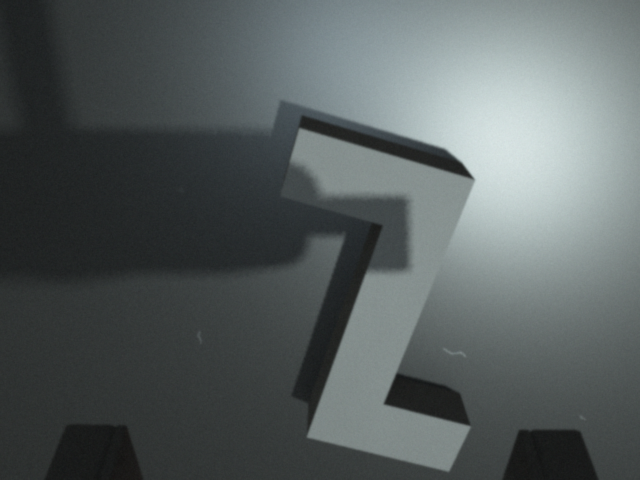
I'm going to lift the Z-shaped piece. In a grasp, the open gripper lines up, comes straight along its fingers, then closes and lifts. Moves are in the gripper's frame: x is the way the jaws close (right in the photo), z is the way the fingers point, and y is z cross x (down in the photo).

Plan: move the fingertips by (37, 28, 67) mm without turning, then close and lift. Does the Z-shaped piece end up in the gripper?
No.
